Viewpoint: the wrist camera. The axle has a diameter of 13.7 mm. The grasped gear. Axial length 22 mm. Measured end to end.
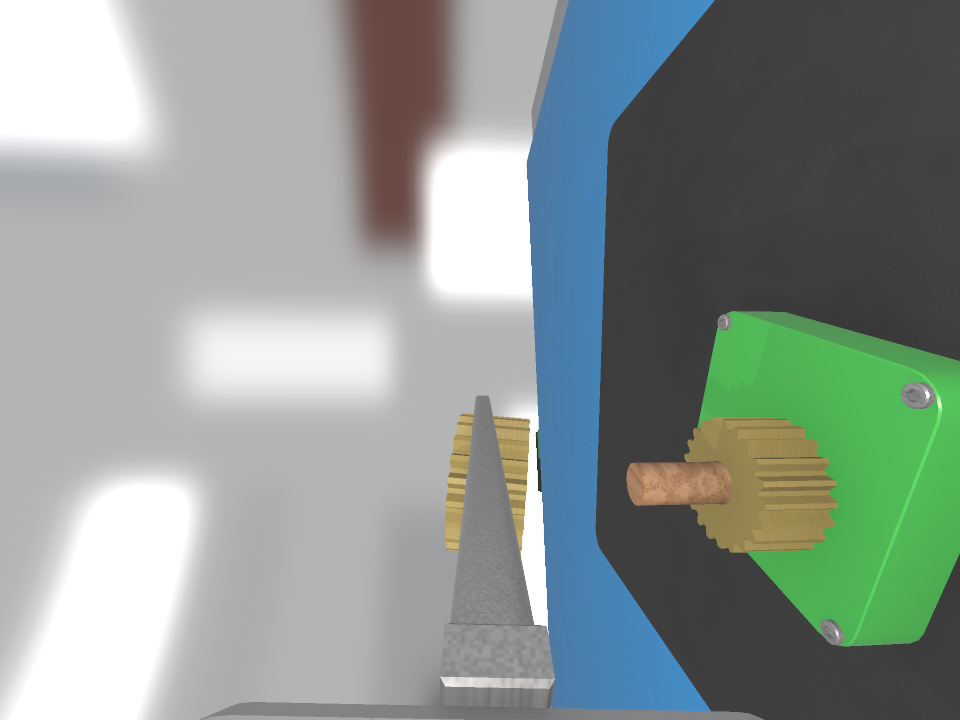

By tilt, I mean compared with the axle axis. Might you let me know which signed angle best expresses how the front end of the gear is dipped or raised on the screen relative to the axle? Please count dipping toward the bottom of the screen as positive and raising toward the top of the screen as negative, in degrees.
+7°

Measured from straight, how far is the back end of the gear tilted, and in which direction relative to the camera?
8°, away from the camera

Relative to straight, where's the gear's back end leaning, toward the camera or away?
It's leaning away from the camera.
